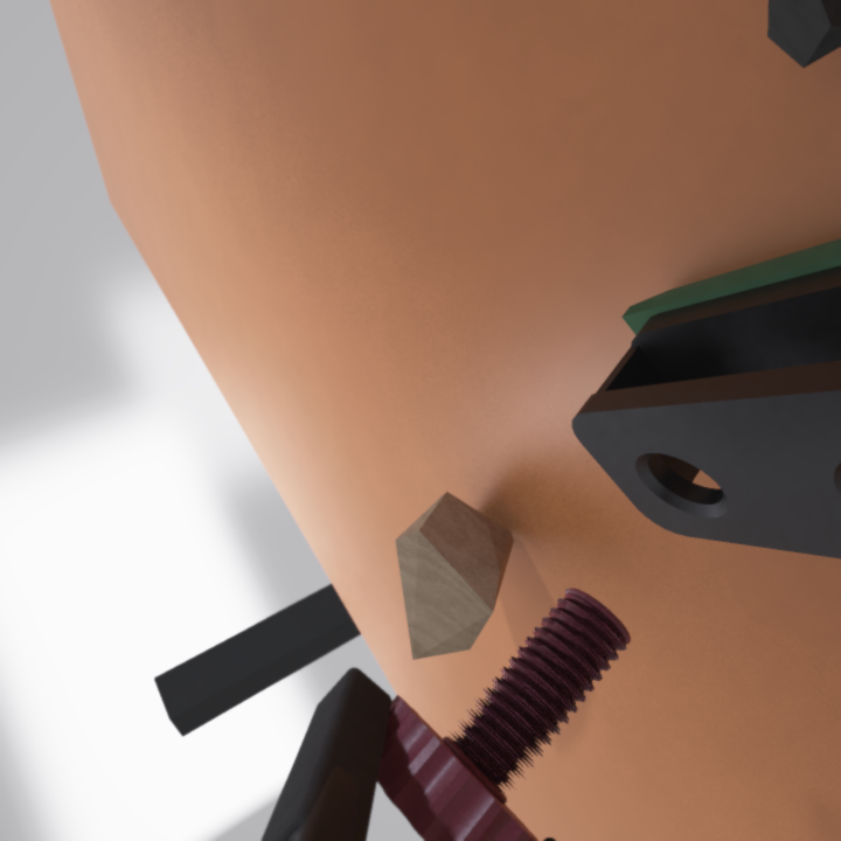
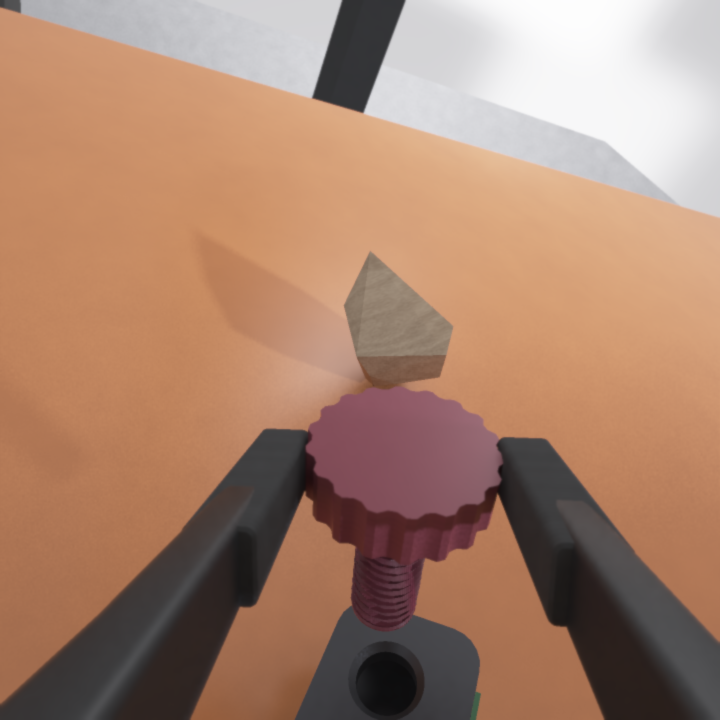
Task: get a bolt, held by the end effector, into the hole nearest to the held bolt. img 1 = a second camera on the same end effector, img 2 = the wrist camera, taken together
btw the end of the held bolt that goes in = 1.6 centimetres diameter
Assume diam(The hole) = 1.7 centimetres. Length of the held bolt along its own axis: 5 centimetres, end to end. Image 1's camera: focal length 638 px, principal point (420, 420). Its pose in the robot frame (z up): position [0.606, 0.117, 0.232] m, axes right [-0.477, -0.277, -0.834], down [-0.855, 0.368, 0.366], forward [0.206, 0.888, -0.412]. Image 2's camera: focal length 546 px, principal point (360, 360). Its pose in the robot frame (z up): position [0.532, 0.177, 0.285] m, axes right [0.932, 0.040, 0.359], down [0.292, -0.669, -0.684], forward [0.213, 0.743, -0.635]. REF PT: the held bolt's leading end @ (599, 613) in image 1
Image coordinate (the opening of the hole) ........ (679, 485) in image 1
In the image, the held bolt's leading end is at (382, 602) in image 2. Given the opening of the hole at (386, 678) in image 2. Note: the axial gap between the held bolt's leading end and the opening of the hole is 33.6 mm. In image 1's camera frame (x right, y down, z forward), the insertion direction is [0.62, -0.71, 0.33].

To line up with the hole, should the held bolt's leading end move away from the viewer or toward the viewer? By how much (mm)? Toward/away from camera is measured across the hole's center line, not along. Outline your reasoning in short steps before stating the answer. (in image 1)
Image 1: leading end at (599, 613), hole at (679, 485)
Image 2: leading end at (382, 602), hole at (386, 678)
Let g be the gap along the axis, d the offset away from image 1's camera, and s the offset to the right in image 1
s ≈ 0.4 mm
In image 1 it looks 30.5 mm out along the axis: 0.88 g + 0.47 d = 30.5
In image 2 it looks 15.9 mm out along the axis: 0.44 g + 0.84 d - 0.33 s = 15.9
Solving: g = 34.0 mm, d = 1.3 mm
=> toward, 1.3 mm

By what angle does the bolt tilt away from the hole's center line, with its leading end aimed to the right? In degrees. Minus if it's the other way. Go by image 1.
5
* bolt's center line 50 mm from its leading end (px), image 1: (431, 822)
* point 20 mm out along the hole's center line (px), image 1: (633, 557)
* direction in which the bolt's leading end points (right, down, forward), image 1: [0.69, -0.67, 0.29]
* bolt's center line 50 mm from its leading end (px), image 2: (404, 444)
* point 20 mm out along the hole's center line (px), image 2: (386, 638)
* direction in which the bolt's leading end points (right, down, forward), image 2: [-0.06, 0.85, 0.52]
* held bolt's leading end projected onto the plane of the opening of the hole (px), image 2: (382, 673)
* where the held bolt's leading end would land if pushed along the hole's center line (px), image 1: (679, 489)

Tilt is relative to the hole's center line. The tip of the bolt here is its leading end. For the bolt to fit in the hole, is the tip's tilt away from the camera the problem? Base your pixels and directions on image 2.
No

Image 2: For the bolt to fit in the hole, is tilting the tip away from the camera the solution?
Yes
